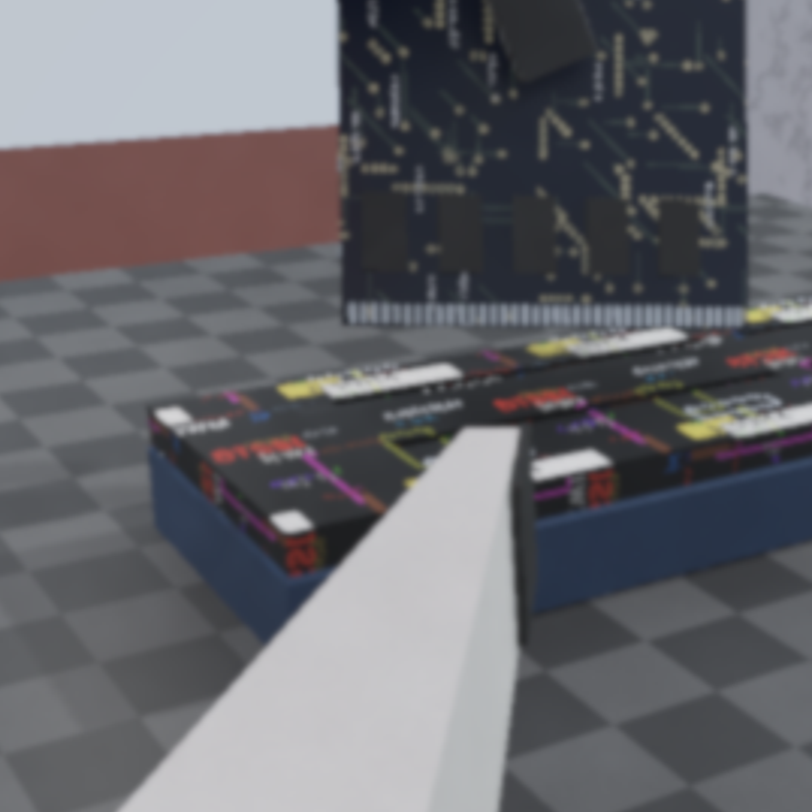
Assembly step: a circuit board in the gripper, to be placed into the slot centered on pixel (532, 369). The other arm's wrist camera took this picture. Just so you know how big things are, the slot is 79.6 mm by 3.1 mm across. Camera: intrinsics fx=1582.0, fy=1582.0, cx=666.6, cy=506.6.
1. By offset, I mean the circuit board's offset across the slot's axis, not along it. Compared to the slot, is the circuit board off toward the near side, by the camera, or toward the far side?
Toward the far side, 9.3 mm.

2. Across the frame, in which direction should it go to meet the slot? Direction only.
left

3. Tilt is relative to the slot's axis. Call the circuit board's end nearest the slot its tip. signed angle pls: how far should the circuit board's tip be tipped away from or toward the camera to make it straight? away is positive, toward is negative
+20°

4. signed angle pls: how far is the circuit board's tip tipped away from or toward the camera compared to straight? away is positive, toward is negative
-20°
